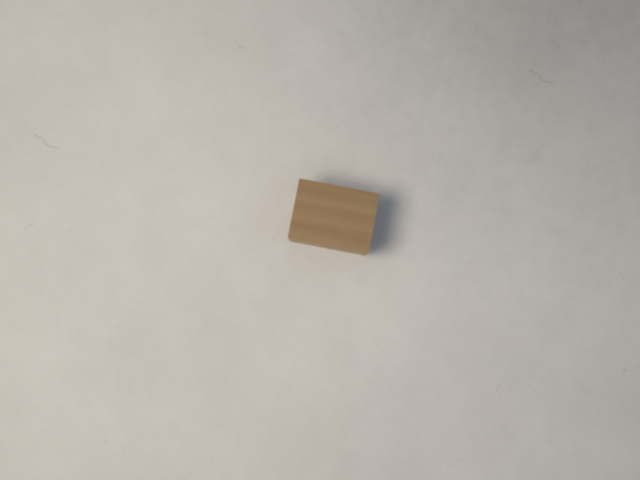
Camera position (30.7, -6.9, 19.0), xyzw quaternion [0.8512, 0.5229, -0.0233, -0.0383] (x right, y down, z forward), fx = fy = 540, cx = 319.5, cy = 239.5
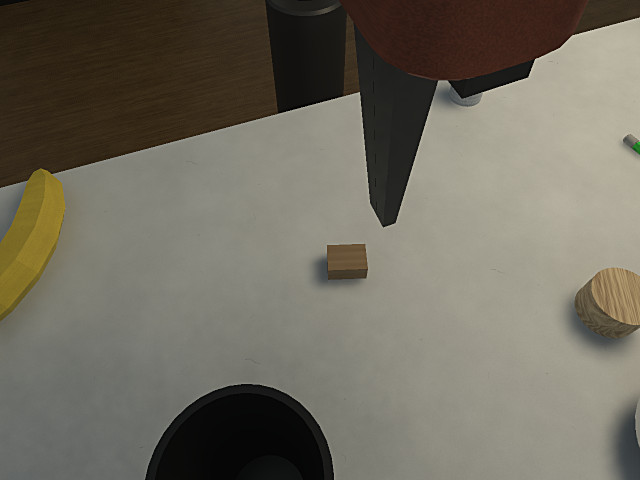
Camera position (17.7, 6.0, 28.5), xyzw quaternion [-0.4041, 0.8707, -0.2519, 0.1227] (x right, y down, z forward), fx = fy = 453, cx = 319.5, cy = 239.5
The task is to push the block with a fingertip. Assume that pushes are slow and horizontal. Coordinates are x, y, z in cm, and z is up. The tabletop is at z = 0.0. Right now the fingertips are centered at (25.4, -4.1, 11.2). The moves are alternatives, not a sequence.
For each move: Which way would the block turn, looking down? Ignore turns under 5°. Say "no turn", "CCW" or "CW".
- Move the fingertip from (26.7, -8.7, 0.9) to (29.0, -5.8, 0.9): CCW
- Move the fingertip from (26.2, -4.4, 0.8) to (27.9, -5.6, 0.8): CCW
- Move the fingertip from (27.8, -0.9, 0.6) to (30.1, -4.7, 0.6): CW
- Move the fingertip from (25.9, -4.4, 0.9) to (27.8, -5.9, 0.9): CCW
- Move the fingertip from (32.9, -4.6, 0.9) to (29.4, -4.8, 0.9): CCW
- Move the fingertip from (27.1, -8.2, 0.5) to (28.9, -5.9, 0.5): CCW
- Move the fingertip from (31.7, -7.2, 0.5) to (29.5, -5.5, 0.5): CCW
